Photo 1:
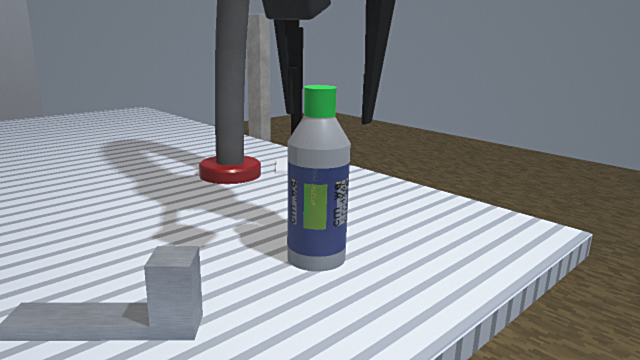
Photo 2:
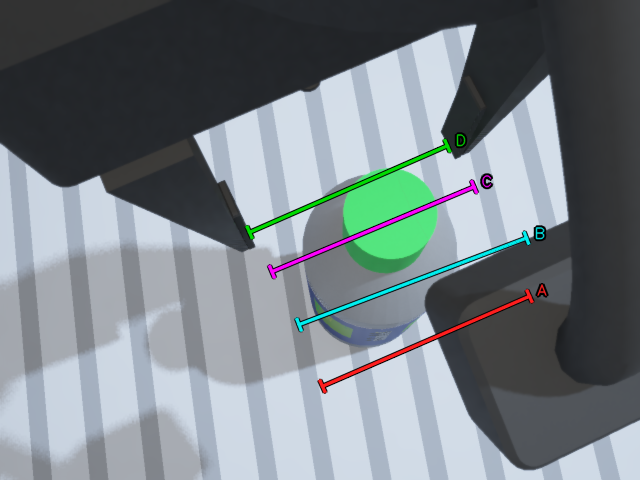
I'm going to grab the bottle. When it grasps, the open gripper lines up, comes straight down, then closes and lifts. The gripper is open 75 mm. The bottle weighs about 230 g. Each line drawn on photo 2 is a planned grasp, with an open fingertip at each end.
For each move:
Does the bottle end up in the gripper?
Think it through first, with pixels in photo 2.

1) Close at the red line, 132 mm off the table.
Open fingertips: [322, 386] and [529, 296]
Way in: clear.
Between the pads: nothing. They close 15 mm to the side of it.
Answer: No.
